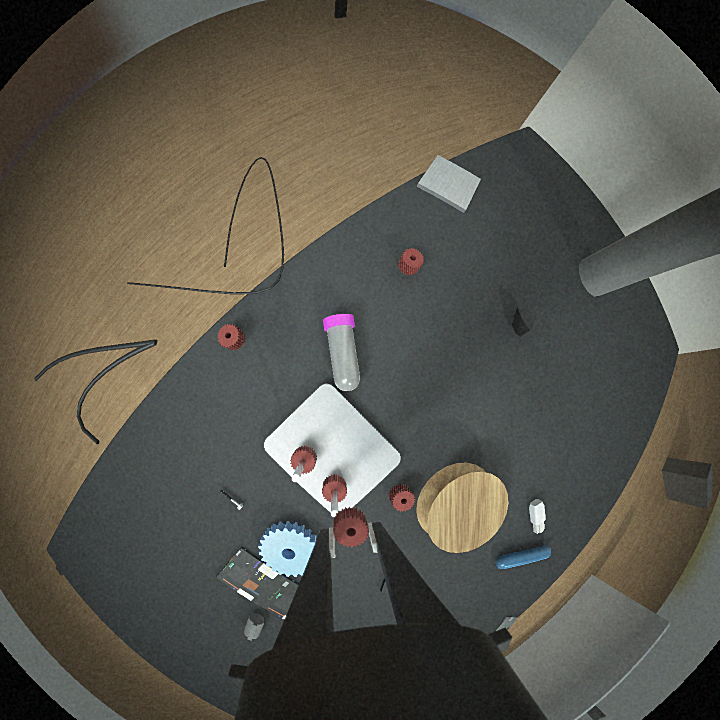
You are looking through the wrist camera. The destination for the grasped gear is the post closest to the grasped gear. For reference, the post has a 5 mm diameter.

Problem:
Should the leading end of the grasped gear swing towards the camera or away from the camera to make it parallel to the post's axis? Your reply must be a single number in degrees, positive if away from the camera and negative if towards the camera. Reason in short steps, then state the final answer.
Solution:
If it were straight, the grasped gear would be seen about 27° from end-on
It's seen about 22° from end-on
Its back end leans 27 - 22 = 5° towards the camera, so its leading end points away from the camera
So: -5
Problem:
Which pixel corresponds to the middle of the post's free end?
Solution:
[334, 513]
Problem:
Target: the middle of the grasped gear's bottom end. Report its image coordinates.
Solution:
[349, 521]
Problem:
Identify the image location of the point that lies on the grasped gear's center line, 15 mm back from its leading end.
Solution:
[351, 530]
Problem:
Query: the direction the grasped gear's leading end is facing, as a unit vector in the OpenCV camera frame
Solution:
[-0.07, 0.17, 0.98]
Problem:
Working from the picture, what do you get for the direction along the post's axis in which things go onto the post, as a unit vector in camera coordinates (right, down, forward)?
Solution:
[-0.08, 0.08, 0.99]
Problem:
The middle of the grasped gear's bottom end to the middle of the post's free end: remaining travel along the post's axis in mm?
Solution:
11.0 mm
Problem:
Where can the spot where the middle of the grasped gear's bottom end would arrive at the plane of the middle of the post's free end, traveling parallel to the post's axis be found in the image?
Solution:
[349, 513]
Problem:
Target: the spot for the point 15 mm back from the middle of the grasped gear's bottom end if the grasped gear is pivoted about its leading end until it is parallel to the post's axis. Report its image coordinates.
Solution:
[351, 532]
